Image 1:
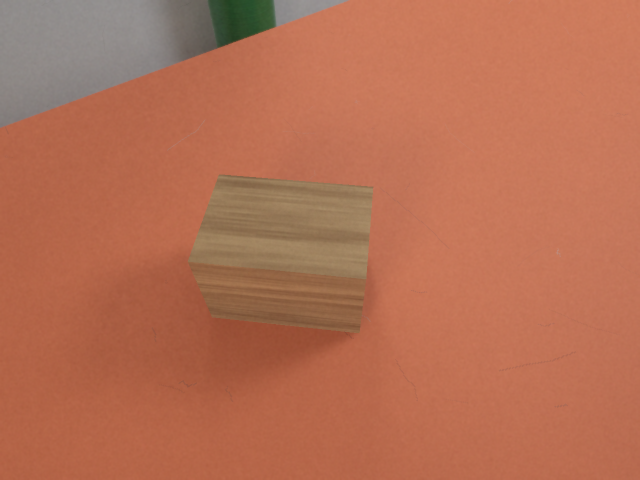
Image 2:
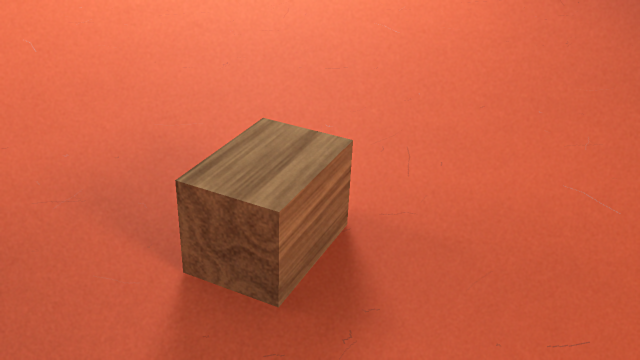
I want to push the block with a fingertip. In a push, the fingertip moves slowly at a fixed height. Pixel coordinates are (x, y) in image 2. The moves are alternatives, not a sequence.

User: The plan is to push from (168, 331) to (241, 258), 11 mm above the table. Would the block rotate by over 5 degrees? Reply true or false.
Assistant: false

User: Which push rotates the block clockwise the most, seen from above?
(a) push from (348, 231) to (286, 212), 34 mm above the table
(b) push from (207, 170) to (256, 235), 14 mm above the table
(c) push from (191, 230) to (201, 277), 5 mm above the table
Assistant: (a)
